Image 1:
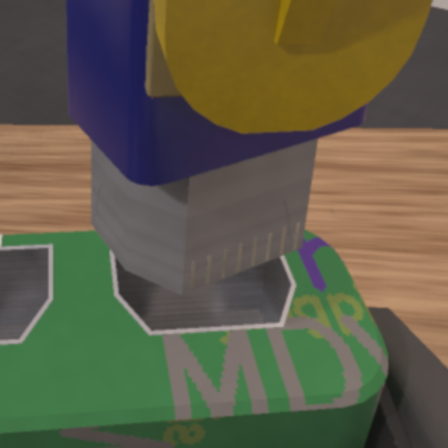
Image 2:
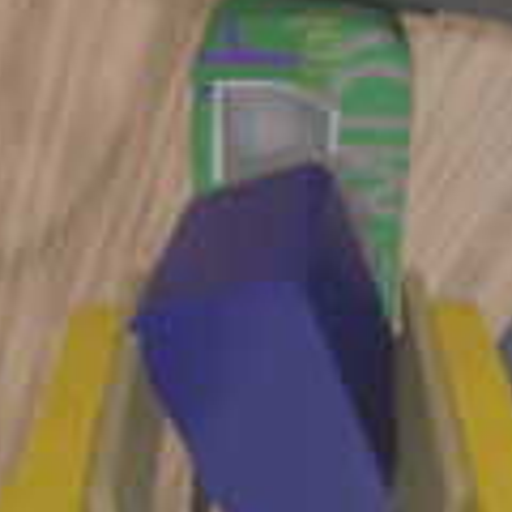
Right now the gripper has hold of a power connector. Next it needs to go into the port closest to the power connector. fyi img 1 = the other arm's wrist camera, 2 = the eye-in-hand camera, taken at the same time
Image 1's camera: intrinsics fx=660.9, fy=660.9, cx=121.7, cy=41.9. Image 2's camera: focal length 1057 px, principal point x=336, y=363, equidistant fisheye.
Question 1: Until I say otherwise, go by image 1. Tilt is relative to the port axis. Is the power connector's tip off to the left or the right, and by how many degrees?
The right, 2°
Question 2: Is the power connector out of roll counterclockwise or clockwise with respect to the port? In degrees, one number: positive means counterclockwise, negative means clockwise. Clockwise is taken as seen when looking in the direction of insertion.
22
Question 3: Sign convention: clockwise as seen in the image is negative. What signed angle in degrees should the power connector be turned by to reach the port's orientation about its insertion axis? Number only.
-22
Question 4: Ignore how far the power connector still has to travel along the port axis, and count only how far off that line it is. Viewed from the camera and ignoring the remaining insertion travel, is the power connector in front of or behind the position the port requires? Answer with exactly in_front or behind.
in_front
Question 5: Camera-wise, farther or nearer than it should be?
Nearer
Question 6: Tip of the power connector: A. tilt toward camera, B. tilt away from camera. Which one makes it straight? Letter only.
B
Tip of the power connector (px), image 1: x=206, y=233
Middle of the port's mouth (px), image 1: x=203, y=280
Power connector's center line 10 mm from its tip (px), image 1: x=212, y=158
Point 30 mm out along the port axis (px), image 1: x=227, y=85
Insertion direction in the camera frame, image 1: [-0.03, 0.88, 0.47]
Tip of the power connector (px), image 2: x=312, y=228
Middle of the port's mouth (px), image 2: x=274, y=167
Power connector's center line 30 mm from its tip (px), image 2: x=278, y=365
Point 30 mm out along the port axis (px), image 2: x=260, y=278
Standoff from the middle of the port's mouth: 13.6 mm
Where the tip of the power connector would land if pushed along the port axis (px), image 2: x=314, y=182
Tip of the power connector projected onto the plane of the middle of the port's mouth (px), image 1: x=196, y=315
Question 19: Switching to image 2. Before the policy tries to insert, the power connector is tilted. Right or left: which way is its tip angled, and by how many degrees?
Right, 5 degrees
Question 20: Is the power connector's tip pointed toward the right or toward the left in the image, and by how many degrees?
Toward the right, 5°
